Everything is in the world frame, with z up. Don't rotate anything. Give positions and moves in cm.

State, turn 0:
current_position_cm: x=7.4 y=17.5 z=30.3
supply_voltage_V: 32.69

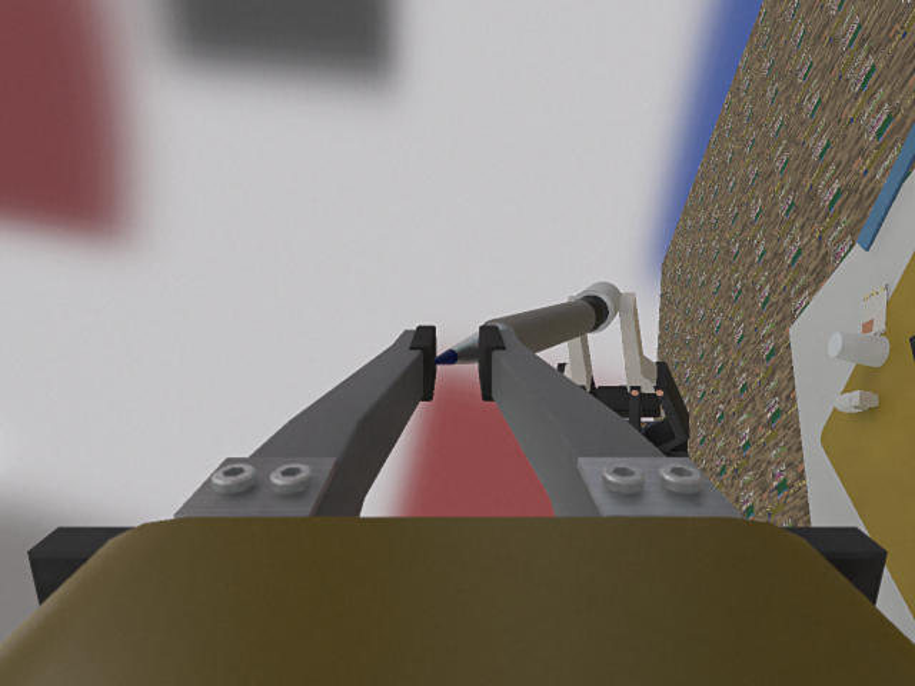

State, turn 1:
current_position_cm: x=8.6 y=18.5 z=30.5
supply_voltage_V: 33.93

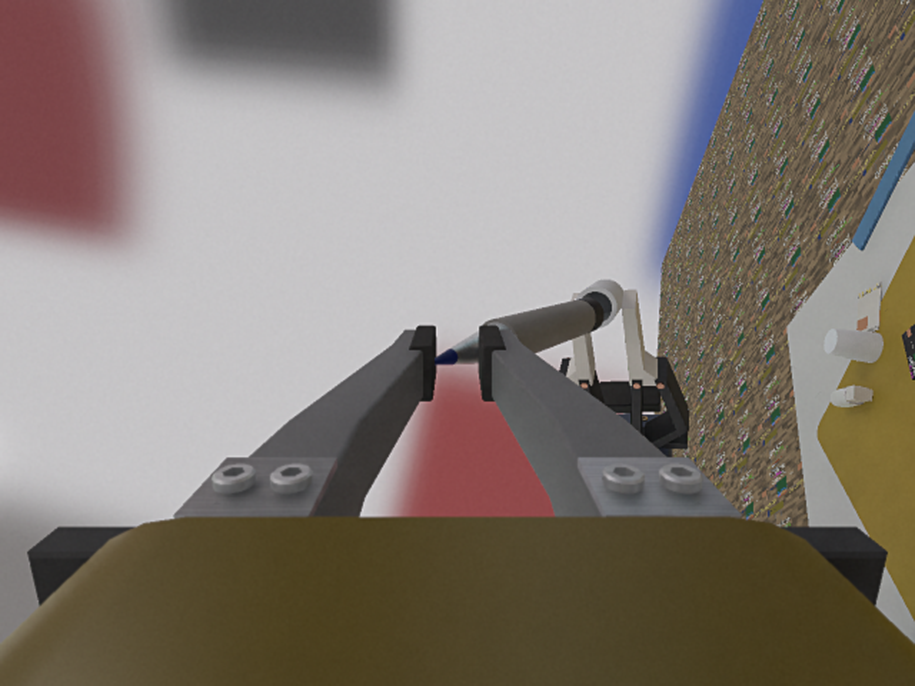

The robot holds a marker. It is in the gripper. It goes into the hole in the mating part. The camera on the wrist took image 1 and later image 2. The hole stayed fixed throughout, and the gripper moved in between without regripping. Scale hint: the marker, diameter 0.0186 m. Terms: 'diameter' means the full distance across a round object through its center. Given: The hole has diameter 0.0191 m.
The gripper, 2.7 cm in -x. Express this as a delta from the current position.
x=-2.7 y=0.0 z=0.0

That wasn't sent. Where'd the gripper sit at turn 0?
x=7.4 y=17.5 z=30.3

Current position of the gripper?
x=8.6 y=18.5 z=30.5

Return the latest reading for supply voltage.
33.93 V
